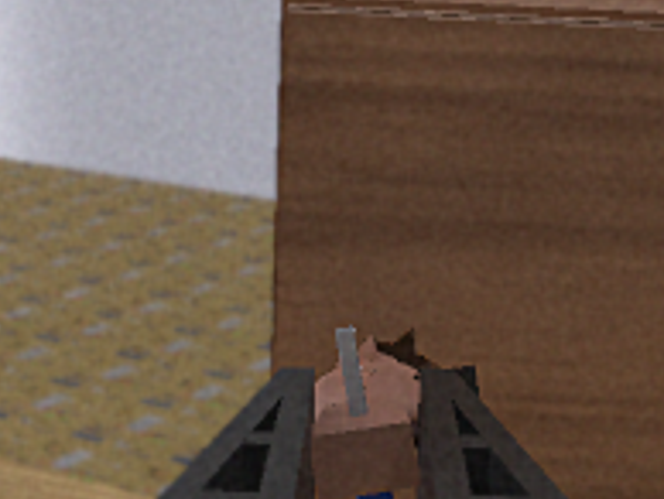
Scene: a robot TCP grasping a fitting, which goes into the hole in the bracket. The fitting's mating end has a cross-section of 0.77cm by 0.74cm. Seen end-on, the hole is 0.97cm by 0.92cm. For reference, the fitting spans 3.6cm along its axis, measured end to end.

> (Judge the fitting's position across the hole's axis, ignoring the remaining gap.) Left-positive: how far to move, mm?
-4 mm
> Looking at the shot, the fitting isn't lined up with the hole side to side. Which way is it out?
Left
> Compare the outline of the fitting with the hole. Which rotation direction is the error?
Counterclockwise
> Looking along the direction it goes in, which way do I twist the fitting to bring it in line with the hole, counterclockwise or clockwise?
Twist it 12.5° clockwise.
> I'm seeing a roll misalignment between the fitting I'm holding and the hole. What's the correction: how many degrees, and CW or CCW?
12.5° CW
